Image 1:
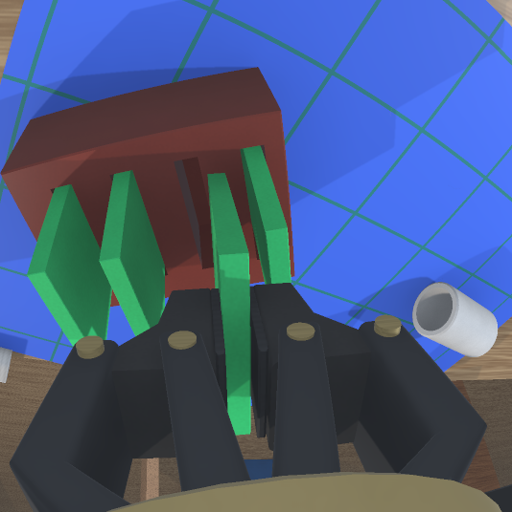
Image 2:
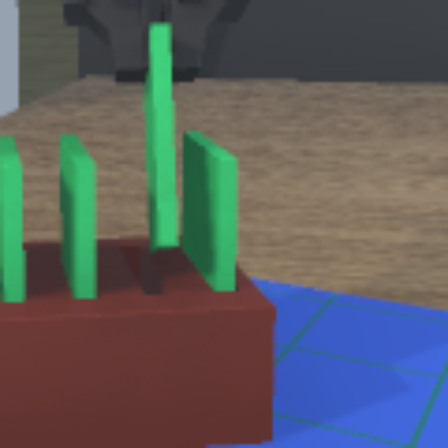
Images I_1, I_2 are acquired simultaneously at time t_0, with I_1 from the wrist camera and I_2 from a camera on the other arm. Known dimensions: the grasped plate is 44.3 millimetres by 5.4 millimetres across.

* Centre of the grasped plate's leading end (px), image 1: [220, 240]
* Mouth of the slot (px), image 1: [200, 218]
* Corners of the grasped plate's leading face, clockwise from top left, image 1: [207, 173], [224, 172], [231, 300], [215, 301]
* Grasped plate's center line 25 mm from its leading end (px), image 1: [225, 273]
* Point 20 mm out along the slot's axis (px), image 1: [203, 259]
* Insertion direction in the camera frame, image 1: [-0.02, -0.71, 0.71]
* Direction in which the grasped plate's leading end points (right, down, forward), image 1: [0.03, -0.44, 0.90]
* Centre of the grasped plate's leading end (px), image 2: [162, 248]
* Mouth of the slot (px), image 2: [142, 268]
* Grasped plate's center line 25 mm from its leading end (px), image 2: [159, 165]
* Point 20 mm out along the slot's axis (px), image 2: [142, 204]
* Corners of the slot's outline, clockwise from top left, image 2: [118, 246], [140, 245], [170, 294], [144, 295]
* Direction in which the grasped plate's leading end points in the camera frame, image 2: [0.02, 0.98, -0.18]
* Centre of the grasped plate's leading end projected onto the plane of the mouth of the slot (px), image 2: [162, 272]
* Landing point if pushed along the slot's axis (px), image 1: [218, 225]

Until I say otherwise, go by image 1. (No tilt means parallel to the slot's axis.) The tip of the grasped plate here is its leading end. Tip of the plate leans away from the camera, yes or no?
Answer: Yes

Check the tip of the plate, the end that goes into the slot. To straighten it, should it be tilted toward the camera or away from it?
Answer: Toward the camera

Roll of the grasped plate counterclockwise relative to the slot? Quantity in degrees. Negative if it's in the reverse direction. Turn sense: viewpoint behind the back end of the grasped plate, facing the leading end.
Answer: -7

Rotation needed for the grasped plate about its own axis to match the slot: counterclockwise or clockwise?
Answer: Counterclockwise

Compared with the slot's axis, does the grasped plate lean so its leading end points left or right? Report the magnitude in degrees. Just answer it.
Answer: 0 deg

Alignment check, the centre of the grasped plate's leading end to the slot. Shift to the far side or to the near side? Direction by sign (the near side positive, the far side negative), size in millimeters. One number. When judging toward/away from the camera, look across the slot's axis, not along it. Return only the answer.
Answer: +4.0

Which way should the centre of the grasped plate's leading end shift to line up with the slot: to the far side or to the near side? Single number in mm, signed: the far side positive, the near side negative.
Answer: -4.0

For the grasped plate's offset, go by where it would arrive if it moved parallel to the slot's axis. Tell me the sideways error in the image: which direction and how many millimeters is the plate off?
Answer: Right, 5.7 mm

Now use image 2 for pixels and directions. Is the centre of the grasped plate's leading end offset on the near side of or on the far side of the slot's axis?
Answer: Near side

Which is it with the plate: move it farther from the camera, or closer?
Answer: Move it farther from the camera, 3.4 mm.
